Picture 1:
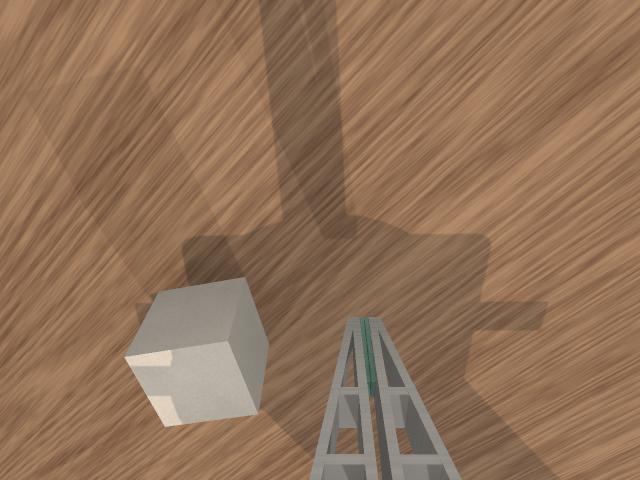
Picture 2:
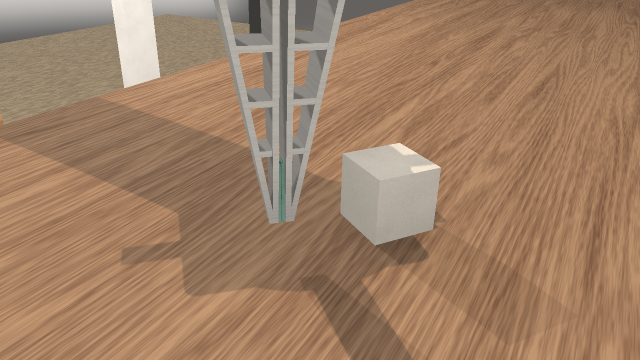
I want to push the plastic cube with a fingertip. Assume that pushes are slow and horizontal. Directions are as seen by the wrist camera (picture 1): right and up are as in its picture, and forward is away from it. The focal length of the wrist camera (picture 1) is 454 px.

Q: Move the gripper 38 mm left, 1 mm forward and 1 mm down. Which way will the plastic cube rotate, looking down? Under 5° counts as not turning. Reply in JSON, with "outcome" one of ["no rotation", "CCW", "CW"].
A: {"outcome": "CCW"}

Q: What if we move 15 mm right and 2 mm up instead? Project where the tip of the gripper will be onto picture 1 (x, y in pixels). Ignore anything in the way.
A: [418, 316]

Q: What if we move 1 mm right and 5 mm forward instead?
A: [365, 321]

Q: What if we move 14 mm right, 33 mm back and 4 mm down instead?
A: [443, 370]

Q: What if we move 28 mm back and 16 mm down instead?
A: [375, 421]
